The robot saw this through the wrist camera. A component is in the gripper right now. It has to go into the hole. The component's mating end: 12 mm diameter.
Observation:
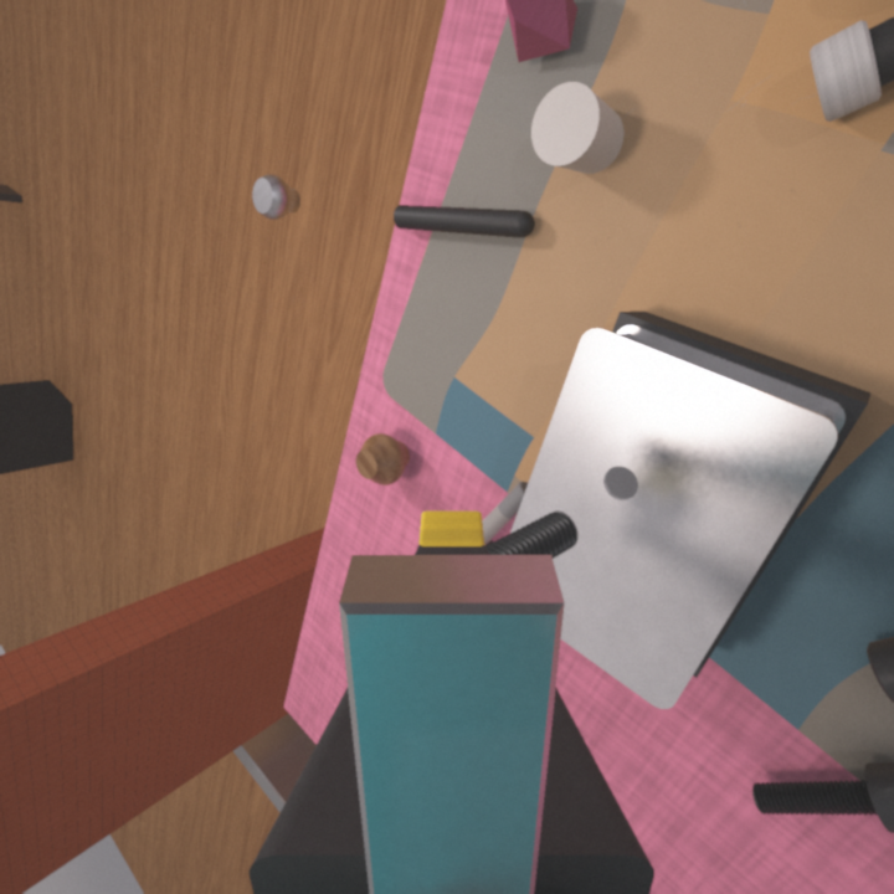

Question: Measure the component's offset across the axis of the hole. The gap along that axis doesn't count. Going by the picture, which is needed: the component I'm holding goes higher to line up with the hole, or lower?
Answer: higher

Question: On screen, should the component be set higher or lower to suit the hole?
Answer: higher

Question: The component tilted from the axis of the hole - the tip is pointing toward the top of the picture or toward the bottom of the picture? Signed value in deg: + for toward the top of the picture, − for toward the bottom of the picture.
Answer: 6

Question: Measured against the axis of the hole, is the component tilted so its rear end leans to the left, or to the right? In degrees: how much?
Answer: 13° left

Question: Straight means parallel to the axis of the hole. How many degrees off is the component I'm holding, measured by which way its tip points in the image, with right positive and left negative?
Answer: 13°

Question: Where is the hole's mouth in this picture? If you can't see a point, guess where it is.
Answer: (620, 483)

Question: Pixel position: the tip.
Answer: (563, 529)

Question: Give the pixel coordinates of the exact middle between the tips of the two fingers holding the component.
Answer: (451, 571)

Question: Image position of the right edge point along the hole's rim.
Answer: (638, 486)

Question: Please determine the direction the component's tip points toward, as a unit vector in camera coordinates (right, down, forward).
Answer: [0.76, -0.27, 0.59]

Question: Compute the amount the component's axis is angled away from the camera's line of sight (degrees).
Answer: 47

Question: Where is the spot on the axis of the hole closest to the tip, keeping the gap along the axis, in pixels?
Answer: (561, 522)

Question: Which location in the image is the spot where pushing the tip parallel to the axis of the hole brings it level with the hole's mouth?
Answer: (621, 489)

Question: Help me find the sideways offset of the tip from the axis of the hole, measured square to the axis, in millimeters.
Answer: 2.2
